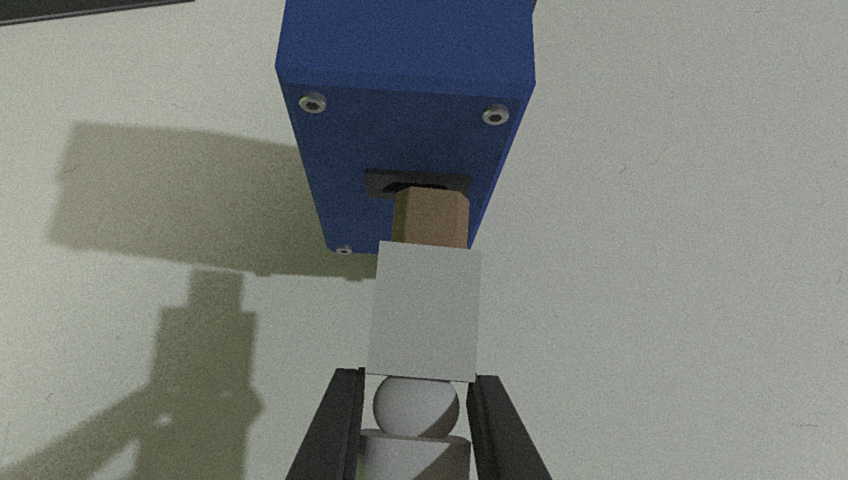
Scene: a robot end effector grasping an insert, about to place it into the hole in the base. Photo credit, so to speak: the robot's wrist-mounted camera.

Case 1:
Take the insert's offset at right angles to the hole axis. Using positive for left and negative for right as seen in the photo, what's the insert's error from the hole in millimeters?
-3 mm
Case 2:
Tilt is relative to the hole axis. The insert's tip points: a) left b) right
b
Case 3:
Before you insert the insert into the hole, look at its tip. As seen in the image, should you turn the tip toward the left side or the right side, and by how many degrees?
The left side, 3 degrees
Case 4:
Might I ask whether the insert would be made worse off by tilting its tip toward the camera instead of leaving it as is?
Yes
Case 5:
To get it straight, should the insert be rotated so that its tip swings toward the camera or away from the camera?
Away from the camera
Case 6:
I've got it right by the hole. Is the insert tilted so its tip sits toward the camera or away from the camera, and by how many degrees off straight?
Tip toward the camera, 7°
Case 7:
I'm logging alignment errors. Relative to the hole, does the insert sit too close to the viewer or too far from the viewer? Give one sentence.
It sits too close to the viewer.
